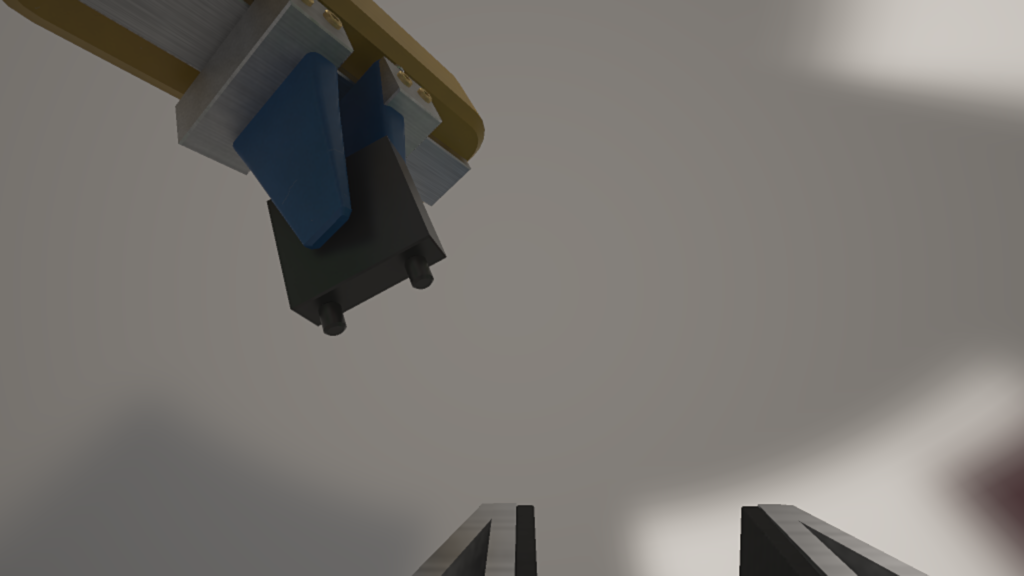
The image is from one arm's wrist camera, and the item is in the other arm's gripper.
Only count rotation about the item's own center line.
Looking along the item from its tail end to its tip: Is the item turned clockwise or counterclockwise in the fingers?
counterclockwise

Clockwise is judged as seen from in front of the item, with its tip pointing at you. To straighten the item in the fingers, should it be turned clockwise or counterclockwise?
counterclockwise

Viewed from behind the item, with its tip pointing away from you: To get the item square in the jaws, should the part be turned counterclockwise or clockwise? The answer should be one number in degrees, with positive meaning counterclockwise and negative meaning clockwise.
-20

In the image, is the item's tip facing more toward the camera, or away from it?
toward

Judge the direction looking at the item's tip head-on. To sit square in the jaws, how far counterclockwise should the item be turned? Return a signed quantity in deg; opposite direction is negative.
20
